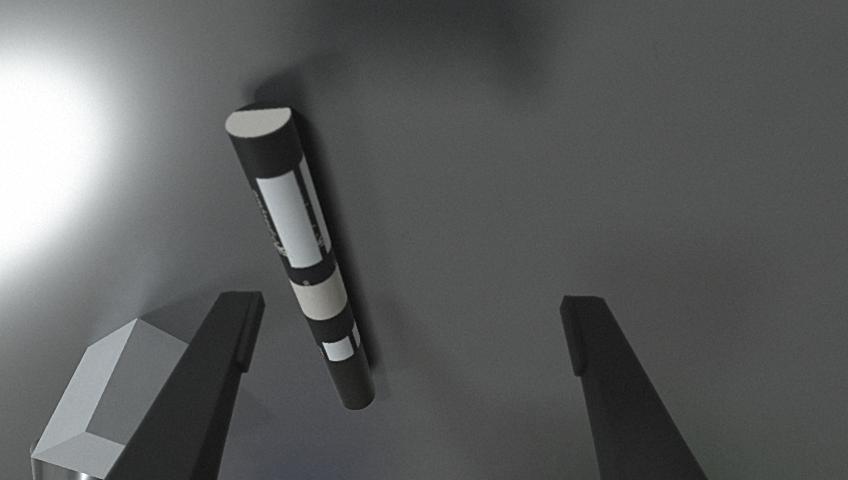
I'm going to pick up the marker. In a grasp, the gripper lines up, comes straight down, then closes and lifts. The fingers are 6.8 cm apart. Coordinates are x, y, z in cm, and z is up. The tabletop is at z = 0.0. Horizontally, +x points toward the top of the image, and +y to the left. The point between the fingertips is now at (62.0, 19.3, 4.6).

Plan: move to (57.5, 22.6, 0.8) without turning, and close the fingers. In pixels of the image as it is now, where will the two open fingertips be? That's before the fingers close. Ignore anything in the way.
(219, 290) and (419, 293)

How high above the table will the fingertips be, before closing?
0.8 cm

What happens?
It's held firmly, and lifts cleanly.

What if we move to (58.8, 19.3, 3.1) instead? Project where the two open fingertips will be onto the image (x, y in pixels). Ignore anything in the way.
(298, 324) and (531, 327)

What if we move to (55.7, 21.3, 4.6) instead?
(243, 420) and (459, 422)

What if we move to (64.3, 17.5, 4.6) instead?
(329, 222) and (675, 228)

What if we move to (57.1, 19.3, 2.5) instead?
(310, 340) and (521, 343)

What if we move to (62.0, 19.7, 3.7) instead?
(252, 267) and (535, 271)

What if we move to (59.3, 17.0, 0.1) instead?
(379, 238) and (588, 241)

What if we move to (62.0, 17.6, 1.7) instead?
(348, 211) and (602, 215)
